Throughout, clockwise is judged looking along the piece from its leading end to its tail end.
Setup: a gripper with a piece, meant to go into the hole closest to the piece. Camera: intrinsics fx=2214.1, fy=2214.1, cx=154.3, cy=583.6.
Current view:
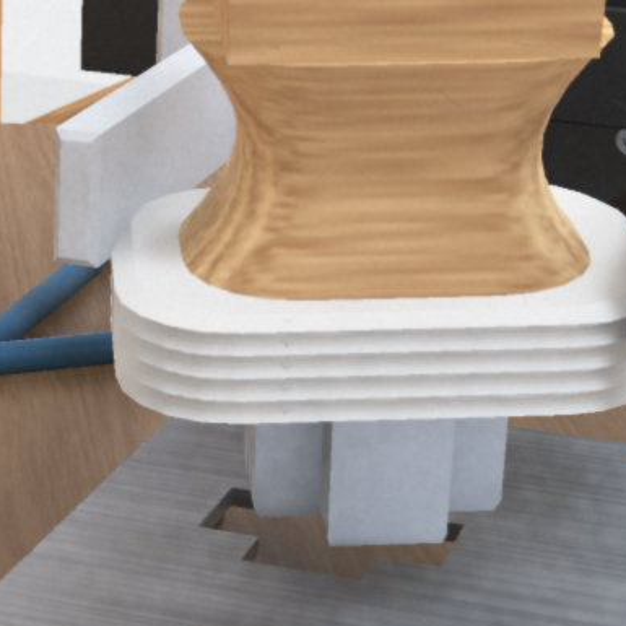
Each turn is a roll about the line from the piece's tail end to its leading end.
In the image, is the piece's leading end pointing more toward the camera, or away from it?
away

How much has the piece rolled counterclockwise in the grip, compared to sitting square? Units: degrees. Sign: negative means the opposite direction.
-21
